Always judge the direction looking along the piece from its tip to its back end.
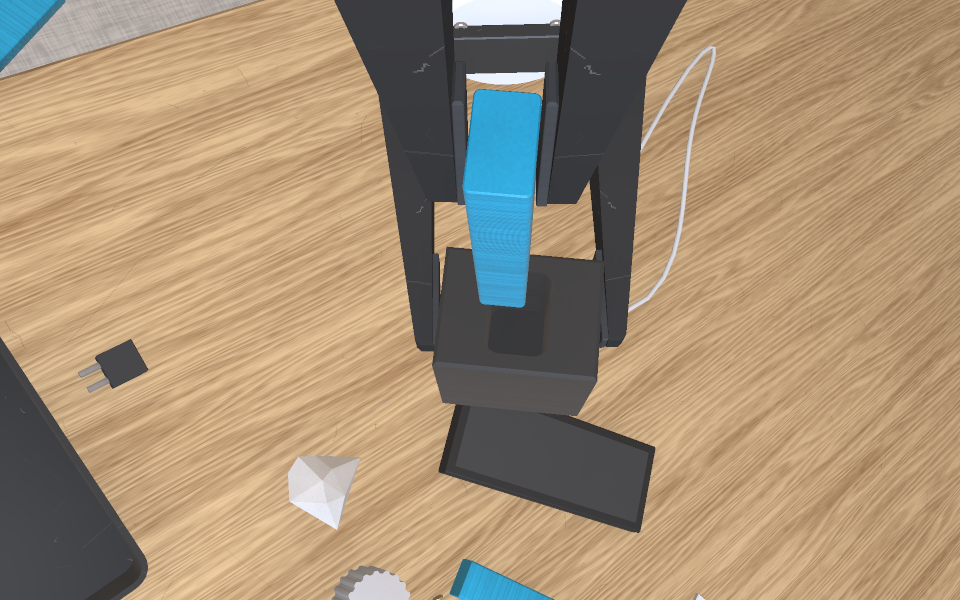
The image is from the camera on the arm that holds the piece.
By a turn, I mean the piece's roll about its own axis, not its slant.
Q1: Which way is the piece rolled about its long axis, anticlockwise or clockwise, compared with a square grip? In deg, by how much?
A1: anticlockwise, 5°
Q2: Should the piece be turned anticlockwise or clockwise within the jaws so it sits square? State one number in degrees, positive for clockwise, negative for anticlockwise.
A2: +5
